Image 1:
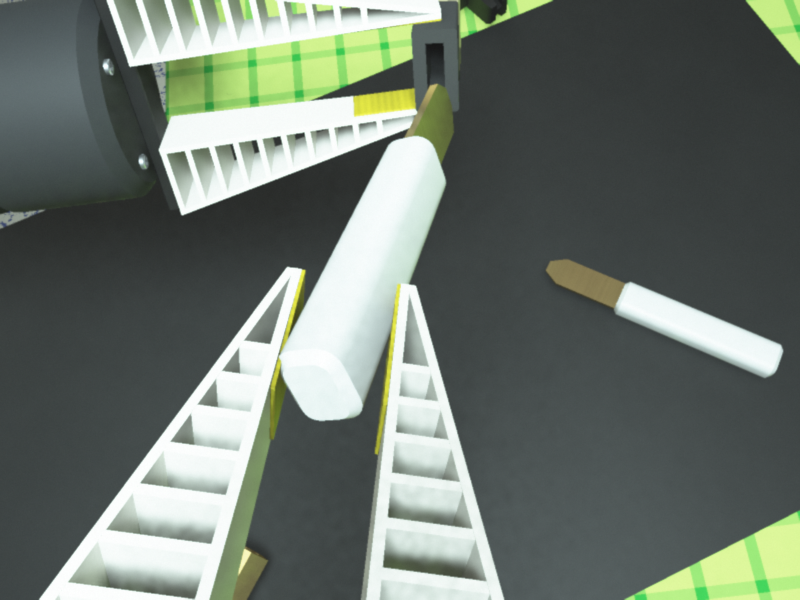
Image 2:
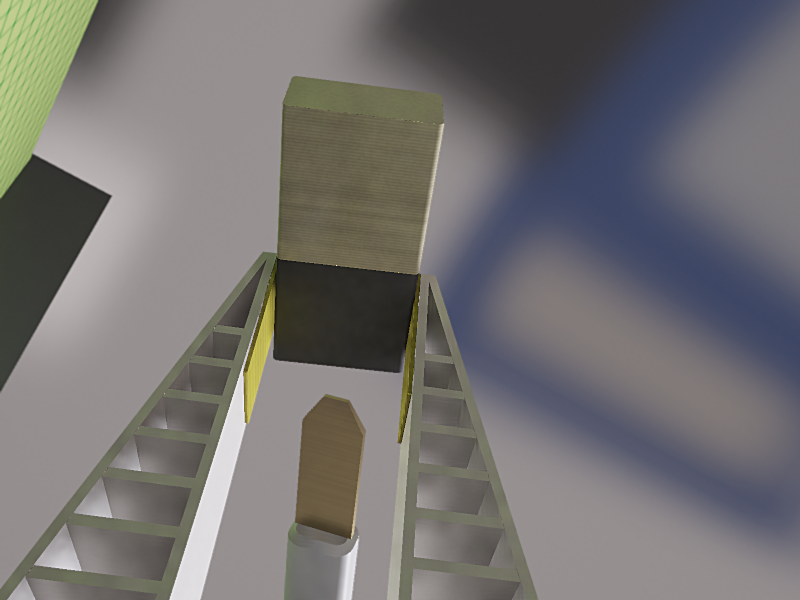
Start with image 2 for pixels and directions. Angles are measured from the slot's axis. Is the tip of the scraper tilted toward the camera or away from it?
away

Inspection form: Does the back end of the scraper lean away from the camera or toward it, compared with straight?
The back end leans 10° toward the camera.

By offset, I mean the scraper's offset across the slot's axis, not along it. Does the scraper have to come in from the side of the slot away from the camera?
Yes

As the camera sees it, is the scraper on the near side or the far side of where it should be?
the far side
